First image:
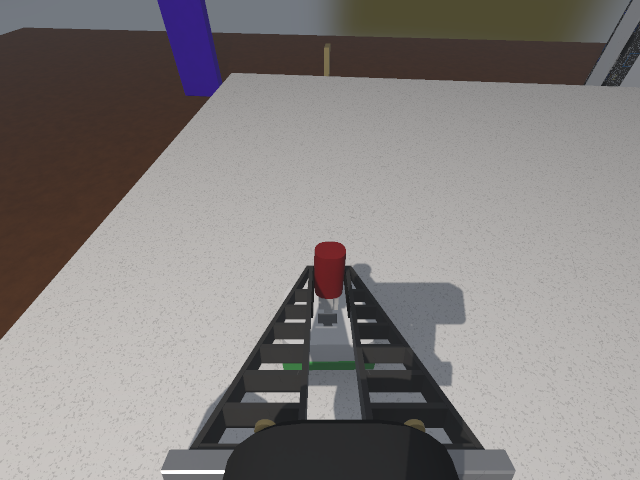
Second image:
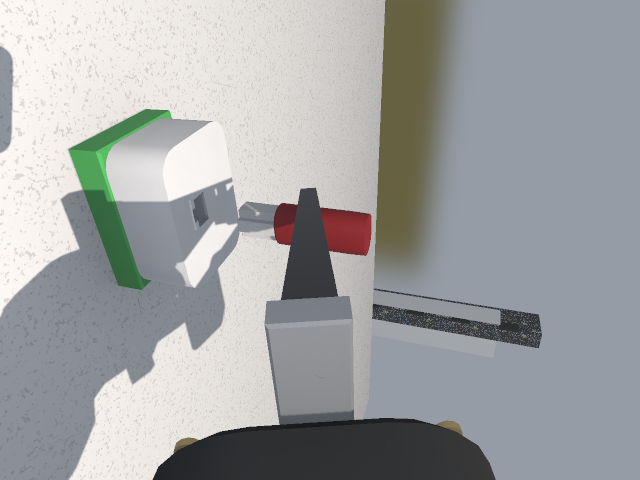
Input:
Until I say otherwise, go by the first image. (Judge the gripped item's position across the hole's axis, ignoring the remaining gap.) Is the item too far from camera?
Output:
No
